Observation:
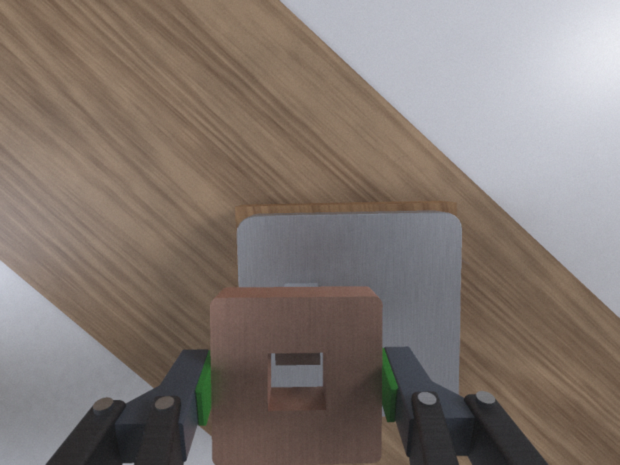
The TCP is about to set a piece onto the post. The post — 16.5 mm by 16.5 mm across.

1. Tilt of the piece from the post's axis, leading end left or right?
left
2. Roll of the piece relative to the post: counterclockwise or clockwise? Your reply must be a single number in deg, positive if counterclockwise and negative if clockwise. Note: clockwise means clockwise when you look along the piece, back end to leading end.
-1
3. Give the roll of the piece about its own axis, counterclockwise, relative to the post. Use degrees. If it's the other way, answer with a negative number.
-1
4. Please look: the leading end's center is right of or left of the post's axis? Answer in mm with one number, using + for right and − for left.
+0.4
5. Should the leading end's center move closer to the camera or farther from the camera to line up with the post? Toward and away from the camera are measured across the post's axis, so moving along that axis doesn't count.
closer
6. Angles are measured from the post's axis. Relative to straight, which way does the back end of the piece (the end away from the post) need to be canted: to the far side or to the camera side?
Far side
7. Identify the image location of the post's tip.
[297, 343]
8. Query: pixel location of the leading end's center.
[297, 361]
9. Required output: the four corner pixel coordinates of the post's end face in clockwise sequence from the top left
[274, 321], [319, 321], [320, 364], [275, 365]
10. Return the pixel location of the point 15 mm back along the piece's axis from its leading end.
[297, 380]
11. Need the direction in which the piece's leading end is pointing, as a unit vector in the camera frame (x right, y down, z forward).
[-0.03, -0.05, 1.00]
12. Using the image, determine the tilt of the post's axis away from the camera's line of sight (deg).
22°
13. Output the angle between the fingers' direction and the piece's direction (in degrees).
14°
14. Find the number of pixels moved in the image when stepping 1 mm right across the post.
2.7
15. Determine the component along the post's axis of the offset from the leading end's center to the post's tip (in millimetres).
11.0 mm
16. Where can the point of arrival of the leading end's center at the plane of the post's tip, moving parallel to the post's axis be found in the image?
[298, 348]
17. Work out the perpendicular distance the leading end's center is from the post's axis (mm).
1.9 mm
